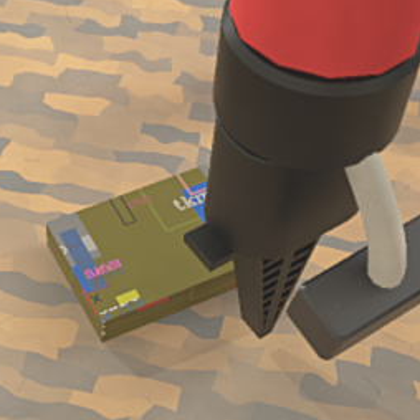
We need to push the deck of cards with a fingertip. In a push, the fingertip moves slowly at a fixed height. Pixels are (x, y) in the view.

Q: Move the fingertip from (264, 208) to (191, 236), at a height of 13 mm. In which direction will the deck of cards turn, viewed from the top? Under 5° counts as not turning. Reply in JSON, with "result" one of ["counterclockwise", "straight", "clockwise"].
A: {"result": "straight"}
